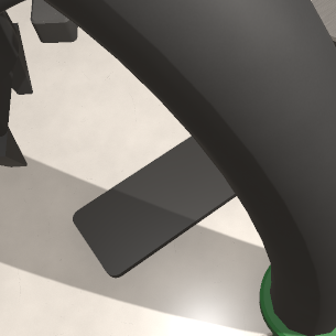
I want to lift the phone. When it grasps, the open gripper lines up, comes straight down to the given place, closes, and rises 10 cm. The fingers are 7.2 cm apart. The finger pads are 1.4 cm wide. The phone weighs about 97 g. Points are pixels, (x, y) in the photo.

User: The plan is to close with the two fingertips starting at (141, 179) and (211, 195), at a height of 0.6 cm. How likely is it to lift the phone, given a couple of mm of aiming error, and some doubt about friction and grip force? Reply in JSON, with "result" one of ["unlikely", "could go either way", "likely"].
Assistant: {"result": "unlikely"}
